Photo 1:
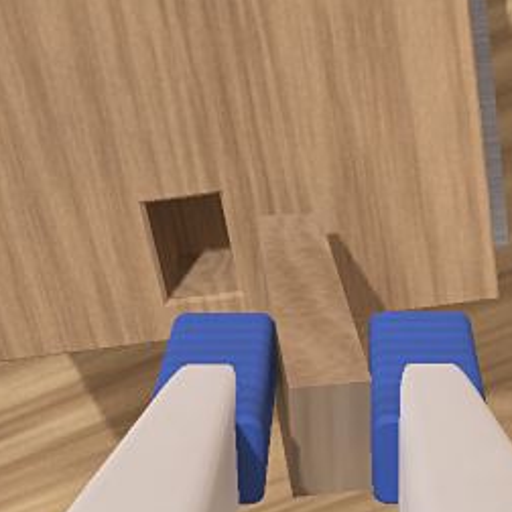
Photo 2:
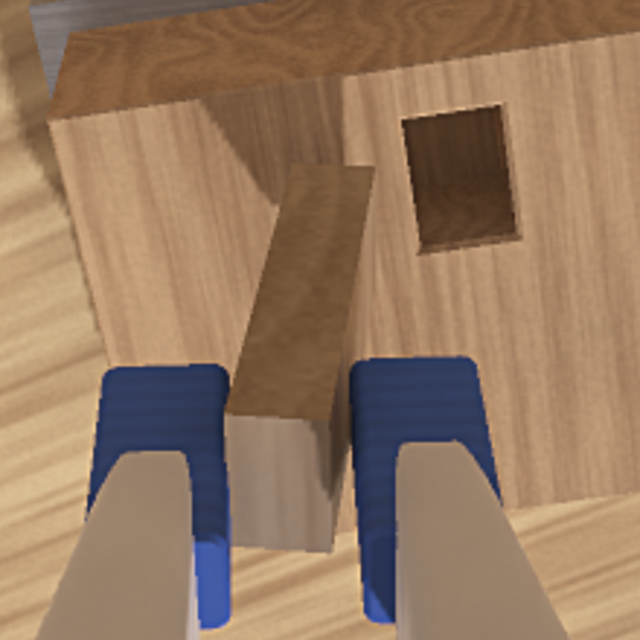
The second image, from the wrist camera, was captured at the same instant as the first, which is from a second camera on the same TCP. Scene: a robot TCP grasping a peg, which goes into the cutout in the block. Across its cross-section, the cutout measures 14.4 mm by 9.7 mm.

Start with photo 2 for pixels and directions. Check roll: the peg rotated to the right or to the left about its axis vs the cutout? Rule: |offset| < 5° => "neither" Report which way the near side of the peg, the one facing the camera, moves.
Right
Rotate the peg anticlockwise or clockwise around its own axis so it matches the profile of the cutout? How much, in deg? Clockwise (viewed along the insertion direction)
Anticlockwise, 8°
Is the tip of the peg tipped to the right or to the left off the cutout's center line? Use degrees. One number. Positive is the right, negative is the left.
8
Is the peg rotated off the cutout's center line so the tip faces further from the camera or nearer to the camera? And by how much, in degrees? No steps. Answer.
Nearer, 1°
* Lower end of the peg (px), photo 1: (288,260)
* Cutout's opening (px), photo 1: (193,249)
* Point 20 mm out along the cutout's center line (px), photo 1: (174,333)
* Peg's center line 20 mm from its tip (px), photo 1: (308,342)
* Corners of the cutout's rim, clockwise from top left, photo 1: (144,205), (219,195), (240,293), (167,302)
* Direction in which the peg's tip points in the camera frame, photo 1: [-0.15, -0.42, 0.90]
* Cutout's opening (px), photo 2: (460,179)
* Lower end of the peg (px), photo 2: (334,222)
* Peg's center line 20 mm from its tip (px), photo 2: (308,345)
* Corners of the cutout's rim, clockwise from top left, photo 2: (401,122), (501,107), (517,235), (420,250)
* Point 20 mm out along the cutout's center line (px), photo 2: (483,288)
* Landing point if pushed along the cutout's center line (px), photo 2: (333,195)
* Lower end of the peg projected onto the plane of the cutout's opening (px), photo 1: (289,239)
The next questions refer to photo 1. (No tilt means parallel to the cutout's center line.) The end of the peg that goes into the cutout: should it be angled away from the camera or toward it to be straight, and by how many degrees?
Toward the camera, 3°
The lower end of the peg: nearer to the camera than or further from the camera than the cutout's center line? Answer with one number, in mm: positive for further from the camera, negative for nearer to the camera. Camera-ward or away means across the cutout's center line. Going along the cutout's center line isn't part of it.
-3.5
